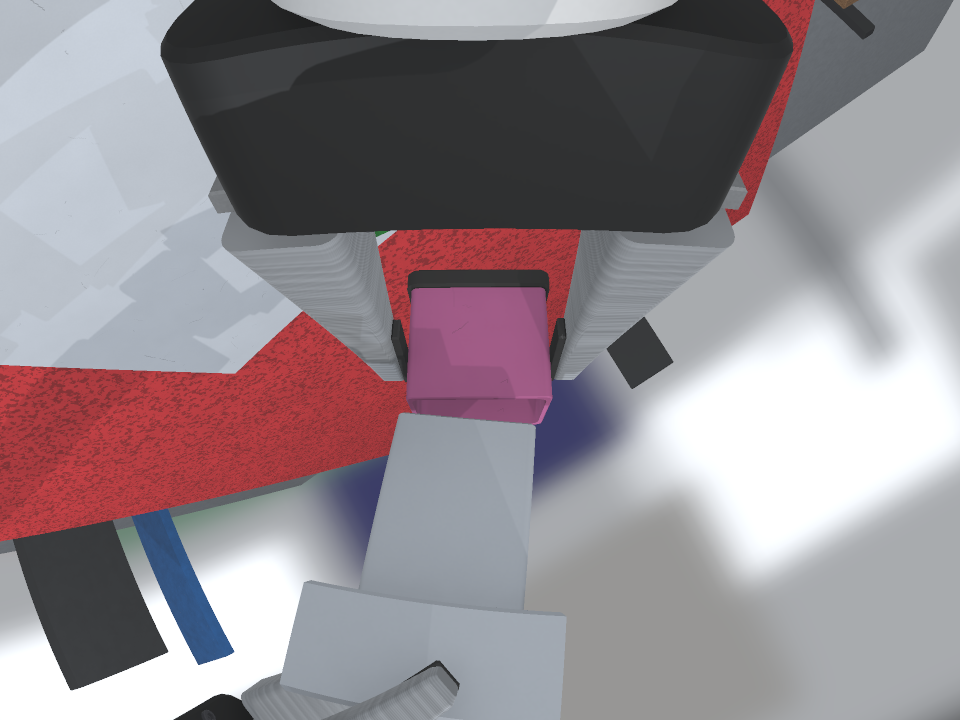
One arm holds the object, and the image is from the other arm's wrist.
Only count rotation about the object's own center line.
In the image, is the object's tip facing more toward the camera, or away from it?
Away
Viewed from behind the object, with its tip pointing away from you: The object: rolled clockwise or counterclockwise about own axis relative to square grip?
Counterclockwise
